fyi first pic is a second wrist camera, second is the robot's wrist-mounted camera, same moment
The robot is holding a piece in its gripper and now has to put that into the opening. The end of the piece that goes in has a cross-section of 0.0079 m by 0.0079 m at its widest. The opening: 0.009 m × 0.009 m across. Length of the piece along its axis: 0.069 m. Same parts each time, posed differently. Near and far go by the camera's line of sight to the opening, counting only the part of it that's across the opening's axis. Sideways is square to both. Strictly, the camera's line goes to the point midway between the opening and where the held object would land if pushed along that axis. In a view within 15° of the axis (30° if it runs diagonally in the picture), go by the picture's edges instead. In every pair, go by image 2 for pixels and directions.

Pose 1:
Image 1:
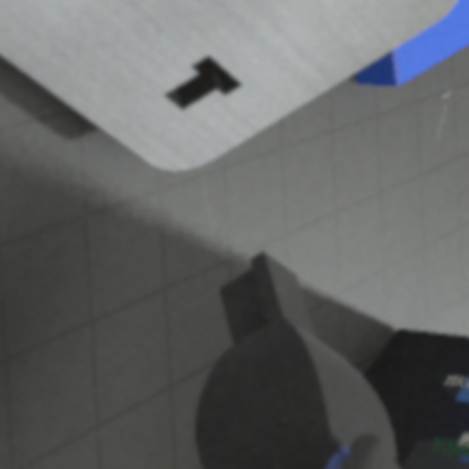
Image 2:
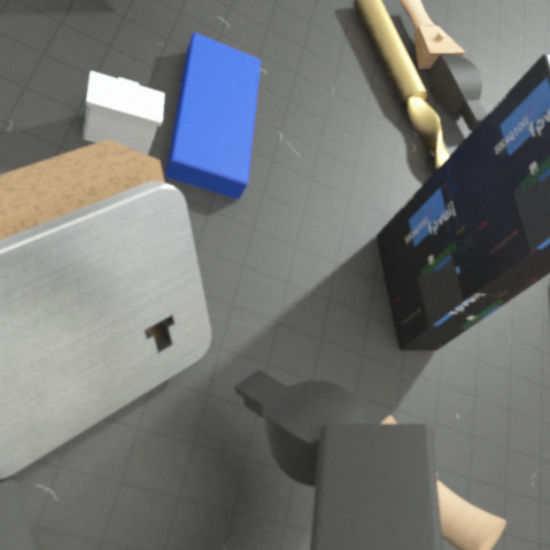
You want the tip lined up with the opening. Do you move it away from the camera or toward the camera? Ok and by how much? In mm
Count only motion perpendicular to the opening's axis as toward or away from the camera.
0 mm
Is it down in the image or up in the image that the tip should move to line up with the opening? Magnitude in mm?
0 mm

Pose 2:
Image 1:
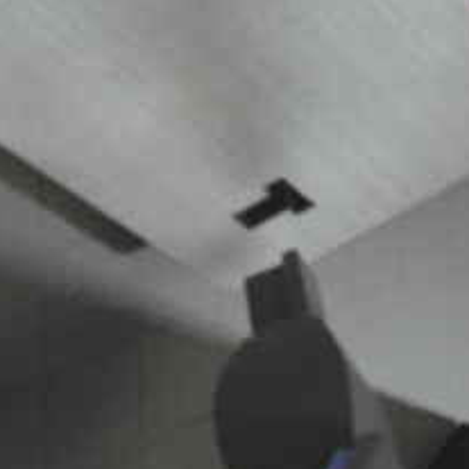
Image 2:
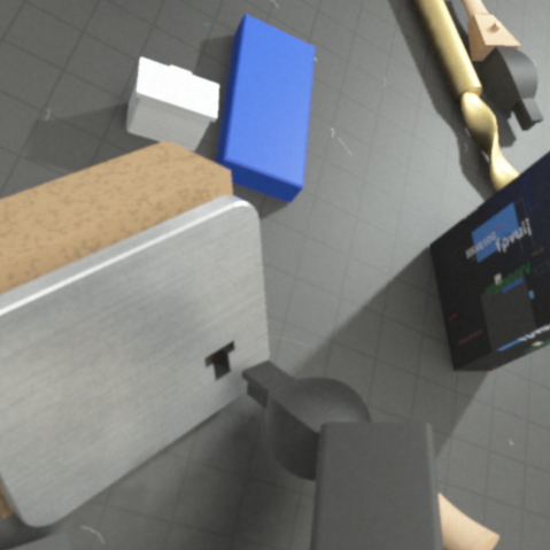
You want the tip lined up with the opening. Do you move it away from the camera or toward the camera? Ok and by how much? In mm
4 mm toward
